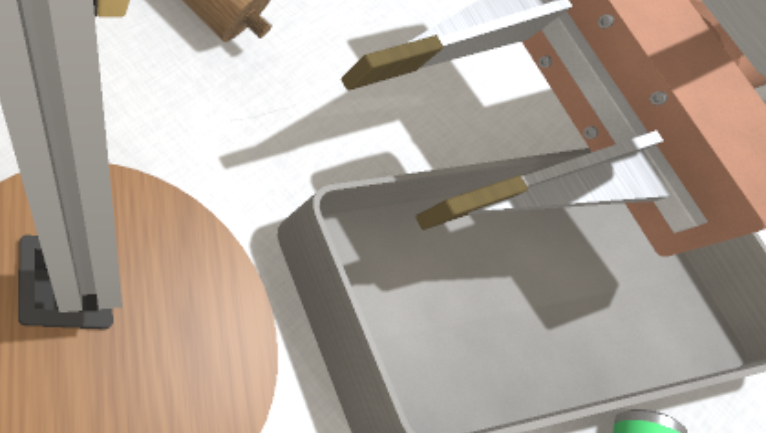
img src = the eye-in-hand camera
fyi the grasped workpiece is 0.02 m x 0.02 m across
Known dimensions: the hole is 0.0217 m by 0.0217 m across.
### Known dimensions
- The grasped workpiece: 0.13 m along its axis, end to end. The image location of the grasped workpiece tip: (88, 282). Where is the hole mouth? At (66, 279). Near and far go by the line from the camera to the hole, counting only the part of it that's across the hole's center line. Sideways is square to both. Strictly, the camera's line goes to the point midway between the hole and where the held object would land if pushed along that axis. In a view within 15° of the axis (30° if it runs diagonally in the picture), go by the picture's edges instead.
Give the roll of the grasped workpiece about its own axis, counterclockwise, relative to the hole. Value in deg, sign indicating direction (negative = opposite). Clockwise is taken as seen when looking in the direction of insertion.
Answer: +1

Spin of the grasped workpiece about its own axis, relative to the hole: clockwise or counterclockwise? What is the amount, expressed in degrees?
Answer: 1° counterclockwise

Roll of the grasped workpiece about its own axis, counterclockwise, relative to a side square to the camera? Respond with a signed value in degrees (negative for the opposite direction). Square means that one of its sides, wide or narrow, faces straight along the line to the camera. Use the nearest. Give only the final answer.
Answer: -6

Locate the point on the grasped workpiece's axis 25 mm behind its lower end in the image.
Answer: (81, 242)

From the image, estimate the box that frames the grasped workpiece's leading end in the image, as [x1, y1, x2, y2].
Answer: [57, 253, 122, 312]

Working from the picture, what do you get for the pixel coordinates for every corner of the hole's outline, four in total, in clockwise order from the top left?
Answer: (35, 248), (96, 252), (98, 311), (34, 308)

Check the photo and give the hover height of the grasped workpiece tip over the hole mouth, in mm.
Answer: 11.5

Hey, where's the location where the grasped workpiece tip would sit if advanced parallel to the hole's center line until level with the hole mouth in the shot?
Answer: (81, 293)
